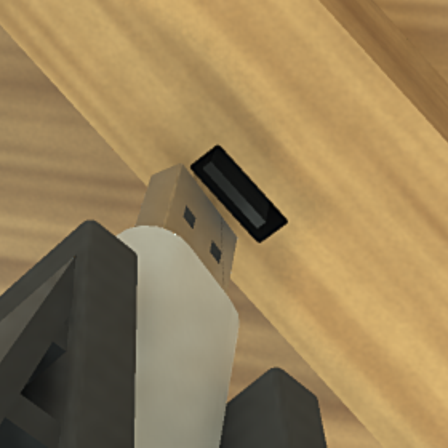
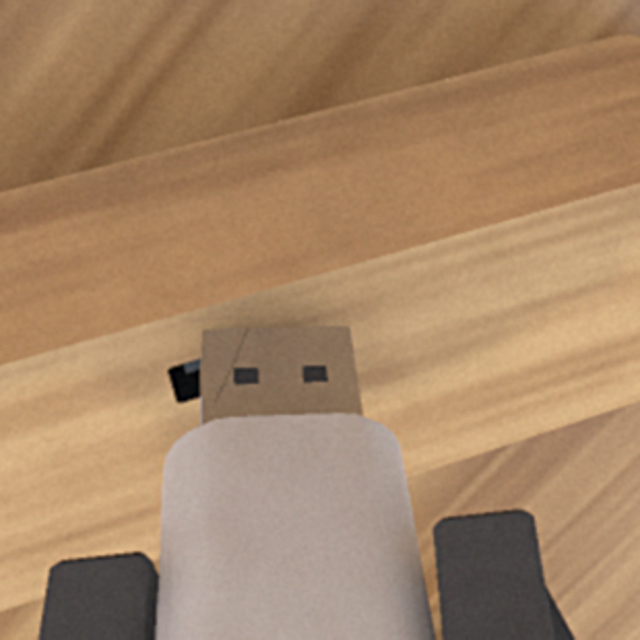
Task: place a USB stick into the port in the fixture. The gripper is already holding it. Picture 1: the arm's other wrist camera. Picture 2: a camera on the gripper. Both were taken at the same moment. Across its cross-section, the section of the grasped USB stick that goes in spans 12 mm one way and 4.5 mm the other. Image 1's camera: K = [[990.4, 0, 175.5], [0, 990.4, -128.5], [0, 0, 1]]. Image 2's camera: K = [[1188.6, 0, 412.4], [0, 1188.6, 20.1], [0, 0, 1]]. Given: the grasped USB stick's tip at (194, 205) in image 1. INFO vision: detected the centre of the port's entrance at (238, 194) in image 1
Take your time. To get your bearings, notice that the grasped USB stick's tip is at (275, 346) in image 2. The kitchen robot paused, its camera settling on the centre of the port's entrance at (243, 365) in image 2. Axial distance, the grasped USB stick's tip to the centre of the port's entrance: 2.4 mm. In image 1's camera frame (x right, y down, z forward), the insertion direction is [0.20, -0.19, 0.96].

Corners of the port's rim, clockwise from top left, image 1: (188, 166), (218, 143), (289, 221), (258, 244)
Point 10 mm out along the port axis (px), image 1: (225, 240)
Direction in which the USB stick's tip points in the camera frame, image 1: [0.19, -0.38, 0.90]
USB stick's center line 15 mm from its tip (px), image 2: (286, 492)
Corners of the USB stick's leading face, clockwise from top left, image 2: (202, 327), (350, 323), (346, 365), (200, 370)
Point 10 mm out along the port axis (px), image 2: (268, 462)
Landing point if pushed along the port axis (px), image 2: (269, 325)
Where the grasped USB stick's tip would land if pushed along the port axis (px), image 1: (198, 195)

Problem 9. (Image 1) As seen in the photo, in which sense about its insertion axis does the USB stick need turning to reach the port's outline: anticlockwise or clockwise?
anticlockwise

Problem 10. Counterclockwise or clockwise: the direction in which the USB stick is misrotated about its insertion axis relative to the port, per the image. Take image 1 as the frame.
clockwise

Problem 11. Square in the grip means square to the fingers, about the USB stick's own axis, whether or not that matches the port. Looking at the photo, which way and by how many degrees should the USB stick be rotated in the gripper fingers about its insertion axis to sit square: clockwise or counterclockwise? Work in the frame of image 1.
counterclockwise, 11°

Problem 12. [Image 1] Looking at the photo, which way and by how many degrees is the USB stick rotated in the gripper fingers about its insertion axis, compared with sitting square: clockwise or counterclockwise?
clockwise, 11°

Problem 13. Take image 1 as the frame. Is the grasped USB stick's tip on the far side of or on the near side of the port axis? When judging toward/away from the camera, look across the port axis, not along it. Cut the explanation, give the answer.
Far side

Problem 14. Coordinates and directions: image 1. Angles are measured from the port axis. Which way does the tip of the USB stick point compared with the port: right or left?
Left

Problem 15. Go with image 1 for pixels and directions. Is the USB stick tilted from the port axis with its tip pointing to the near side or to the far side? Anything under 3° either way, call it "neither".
Near side

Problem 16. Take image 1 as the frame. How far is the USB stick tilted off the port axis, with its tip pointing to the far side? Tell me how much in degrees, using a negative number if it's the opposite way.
-11
